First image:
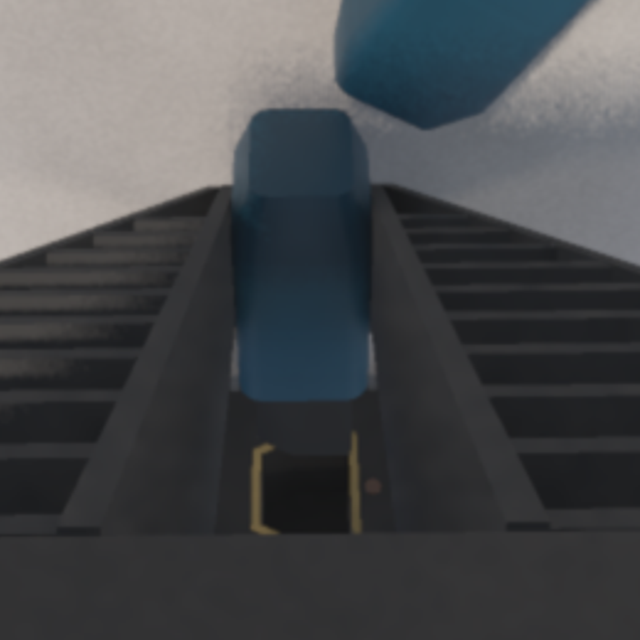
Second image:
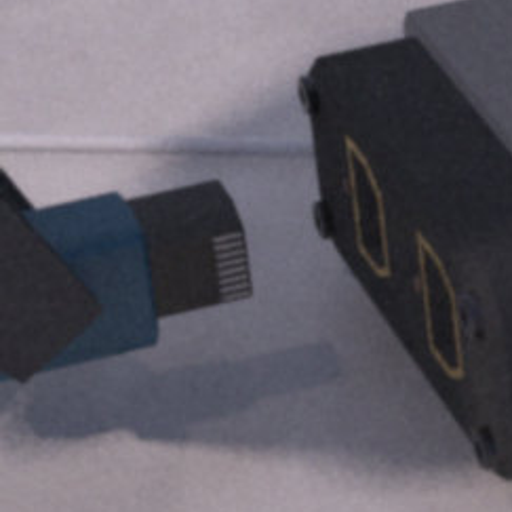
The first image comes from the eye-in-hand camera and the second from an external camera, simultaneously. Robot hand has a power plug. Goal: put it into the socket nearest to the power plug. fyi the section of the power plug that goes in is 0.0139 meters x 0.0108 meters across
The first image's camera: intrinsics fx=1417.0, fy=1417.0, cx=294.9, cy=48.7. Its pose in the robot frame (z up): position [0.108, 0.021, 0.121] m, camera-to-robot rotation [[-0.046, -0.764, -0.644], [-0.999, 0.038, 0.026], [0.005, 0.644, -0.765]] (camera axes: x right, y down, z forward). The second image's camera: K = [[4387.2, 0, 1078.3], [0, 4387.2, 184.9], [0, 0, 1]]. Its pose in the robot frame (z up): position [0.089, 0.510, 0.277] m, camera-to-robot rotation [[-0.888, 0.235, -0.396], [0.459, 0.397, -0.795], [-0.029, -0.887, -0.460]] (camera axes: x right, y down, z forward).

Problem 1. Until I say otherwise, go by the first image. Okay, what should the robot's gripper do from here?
It's lined up and straight, so slide it straight in.
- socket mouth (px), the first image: (305, 488)
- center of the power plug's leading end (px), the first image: (303, 406)
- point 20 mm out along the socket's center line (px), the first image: (304, 392)
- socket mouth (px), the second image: (369, 213)
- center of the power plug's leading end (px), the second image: (237, 244)
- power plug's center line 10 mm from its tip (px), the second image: (159, 262)
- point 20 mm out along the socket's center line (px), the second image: (215, 249)
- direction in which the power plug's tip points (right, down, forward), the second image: [0.90, -0.22, 0.37]
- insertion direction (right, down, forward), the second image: [0.90, -0.22, 0.37]
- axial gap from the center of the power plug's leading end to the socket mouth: 17.2 mm
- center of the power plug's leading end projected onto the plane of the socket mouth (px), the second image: (369, 213)
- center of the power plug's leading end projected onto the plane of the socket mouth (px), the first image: (305, 488)
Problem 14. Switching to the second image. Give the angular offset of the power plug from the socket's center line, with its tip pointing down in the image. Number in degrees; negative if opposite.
0.0
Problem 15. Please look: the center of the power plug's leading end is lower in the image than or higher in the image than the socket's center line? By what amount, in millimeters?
0.0 mm
